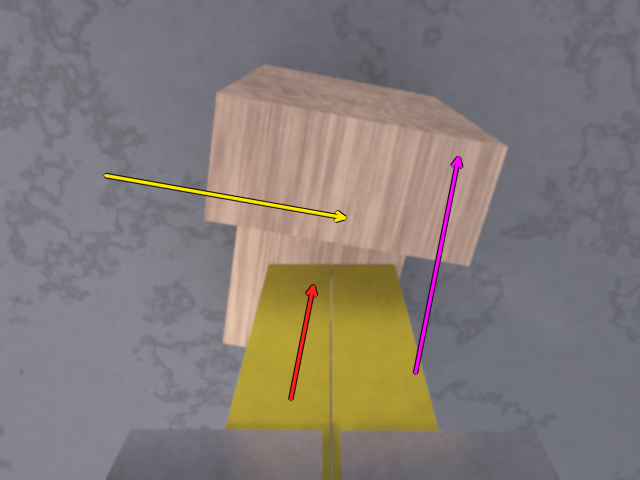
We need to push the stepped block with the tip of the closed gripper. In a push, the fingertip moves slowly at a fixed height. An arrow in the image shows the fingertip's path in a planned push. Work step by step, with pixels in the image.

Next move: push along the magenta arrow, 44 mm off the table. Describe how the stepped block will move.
Center of mass: [331, 199]
Path: [415, 372] to [458, 158]
Looking along the push, its line passes 20 mm right of the center of mass.
Pushing on the right turns it counterclockwise.
Answer: It slides, and turns counterclockwise by about 20° (seen from above).
